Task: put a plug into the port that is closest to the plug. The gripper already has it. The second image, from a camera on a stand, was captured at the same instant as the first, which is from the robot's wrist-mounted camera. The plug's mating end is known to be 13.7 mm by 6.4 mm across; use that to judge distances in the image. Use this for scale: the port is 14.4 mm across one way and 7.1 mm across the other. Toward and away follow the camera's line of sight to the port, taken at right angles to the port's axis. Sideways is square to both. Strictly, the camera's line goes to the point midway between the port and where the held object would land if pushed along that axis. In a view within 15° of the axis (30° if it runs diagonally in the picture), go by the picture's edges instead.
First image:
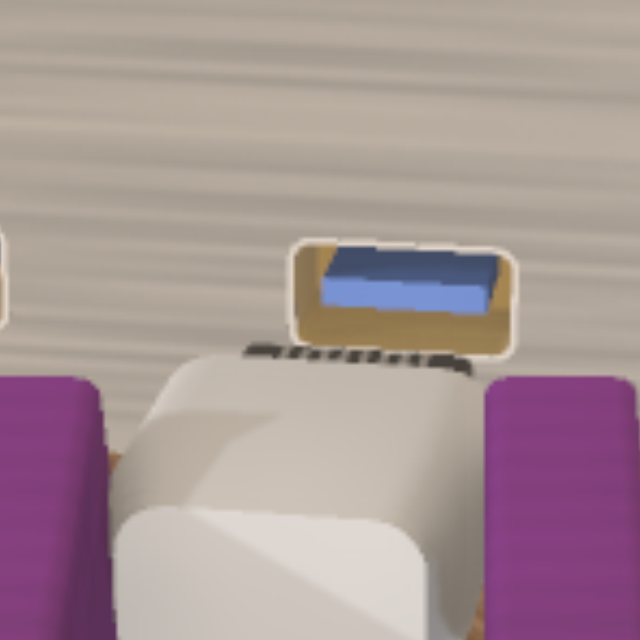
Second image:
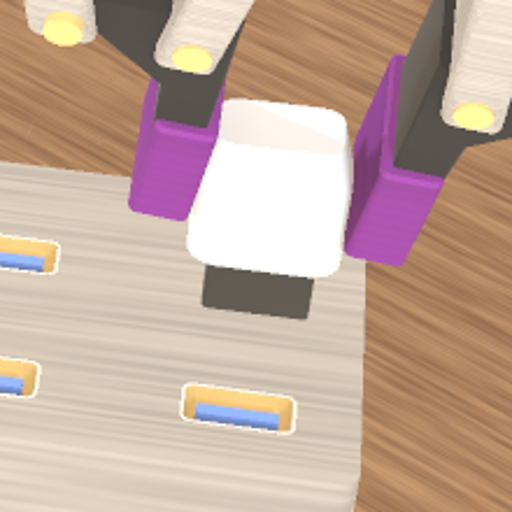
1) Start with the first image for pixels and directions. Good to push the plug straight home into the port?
Yes. It's lined up and straight, so slide it straight in.
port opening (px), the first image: (402, 299)
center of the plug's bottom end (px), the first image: (358, 398)
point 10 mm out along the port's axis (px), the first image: (380, 352)
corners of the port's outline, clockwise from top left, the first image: (294, 242), (512, 254), (509, 356), (295, 344)
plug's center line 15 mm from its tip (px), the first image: (314, 500)
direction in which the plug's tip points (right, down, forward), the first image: [0.12, -0.40, 0.91]
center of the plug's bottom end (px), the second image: (255, 299)
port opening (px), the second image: (238, 408)
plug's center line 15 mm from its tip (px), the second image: (268, 208)
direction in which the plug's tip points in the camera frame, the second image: [0.00, 0.81, 0.59]
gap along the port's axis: 18.6 mm
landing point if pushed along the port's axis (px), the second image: (238, 407)
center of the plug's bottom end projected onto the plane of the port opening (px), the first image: (401, 296)
